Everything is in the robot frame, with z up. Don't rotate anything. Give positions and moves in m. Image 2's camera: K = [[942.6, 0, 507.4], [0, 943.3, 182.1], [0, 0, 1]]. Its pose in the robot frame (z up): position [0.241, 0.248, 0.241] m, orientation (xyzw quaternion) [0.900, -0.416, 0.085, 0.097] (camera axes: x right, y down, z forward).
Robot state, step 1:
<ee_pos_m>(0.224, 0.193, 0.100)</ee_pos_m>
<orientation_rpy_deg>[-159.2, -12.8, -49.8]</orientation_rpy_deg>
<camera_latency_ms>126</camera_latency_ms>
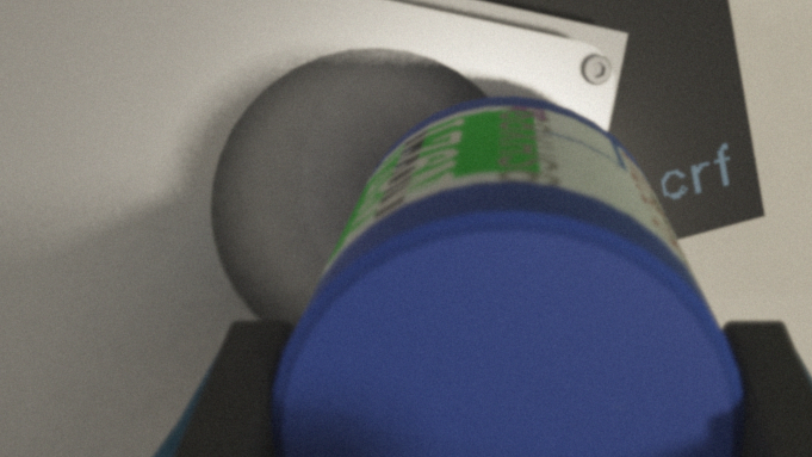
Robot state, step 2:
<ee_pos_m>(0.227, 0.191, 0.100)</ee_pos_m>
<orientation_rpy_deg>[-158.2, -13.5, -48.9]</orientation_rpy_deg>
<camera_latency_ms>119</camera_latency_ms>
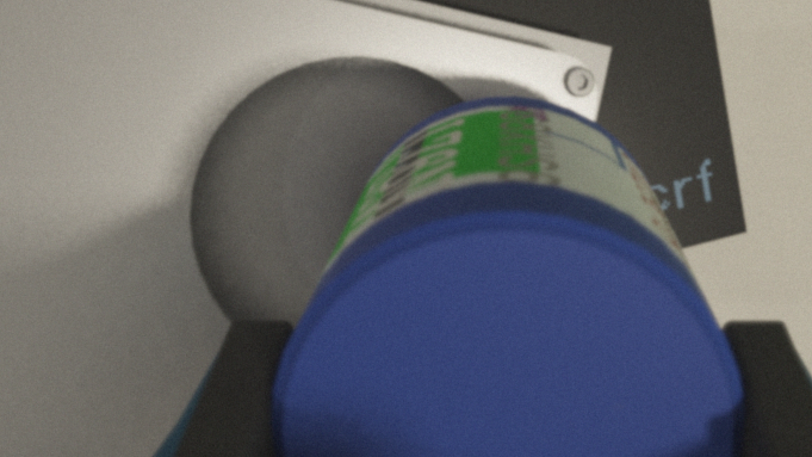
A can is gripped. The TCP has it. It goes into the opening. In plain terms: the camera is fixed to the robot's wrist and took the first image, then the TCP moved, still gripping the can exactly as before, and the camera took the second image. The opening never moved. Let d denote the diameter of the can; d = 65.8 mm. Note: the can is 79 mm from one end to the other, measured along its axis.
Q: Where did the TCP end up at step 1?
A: (0.224, 0.193, 0.100)

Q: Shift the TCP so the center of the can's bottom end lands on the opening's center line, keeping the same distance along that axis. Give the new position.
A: (0.210, 0.218, 0.100)

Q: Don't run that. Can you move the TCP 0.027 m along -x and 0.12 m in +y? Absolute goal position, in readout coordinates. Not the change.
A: (0.200, 0.311, 0.100)

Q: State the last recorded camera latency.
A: 119 ms
